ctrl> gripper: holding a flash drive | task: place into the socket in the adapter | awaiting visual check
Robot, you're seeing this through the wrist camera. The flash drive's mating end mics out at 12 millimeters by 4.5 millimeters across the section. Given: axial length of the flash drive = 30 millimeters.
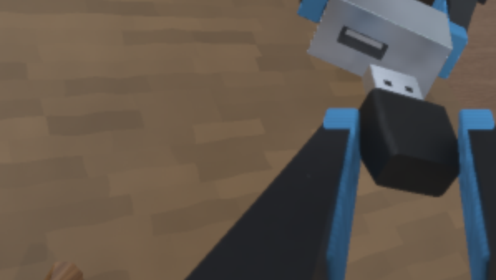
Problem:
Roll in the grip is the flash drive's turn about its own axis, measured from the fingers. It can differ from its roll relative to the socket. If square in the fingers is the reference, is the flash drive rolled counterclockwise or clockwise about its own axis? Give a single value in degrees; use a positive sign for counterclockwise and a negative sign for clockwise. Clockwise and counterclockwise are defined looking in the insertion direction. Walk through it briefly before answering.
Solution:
Across its leading end, its midline runs from (365, 70) to (411, 84)
Square in the fingers, that would run from (362, 81) to (414, 74)
So it's rolled about 29° clockwise
Answer: -29

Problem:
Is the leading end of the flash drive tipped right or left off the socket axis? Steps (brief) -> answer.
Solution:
Leading end at (388, 77)
20 mm back along its center line: (407, 140)
If it were straight, that would be at (385, 121)
The difference has a component of 25.4 px right
At about 5.08 px/mm, that's 25.4 / 5.08 = 5.0 mm
Its back end leans asin(5.0 / 20) = 14° that way, so its leading end points left
Answer: left

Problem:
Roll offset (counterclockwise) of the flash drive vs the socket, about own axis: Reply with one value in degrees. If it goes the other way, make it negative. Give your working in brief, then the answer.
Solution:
Across its leading end, its midline runs from (365, 70) to (411, 84)
Matched to the socket, that would run from (364, 71) to (411, 83)
So it's rolled about 2° clockwise
Answer: -2

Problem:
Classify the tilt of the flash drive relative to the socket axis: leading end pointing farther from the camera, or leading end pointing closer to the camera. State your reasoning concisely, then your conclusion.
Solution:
Leading end at (388, 77)
20 mm back along its center line: (407, 140)
If it were straight, that would be at (385, 121)
The difference has a component of 18.1 px farther from the camera
At about 4.42 px/mm, that's 18.1 / 4.42 = 4.1 mm
Its back end leans asin(4.1 / 20) = 12° that way, so its leading end points closer to the camera
Answer: closer

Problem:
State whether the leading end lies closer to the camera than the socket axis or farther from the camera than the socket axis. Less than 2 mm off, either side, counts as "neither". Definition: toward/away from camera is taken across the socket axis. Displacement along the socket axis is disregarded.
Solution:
neither
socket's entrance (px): (362, 43)
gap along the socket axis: 14.3 mm
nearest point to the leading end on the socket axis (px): (357, 67)
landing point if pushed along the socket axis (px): (390, 53)
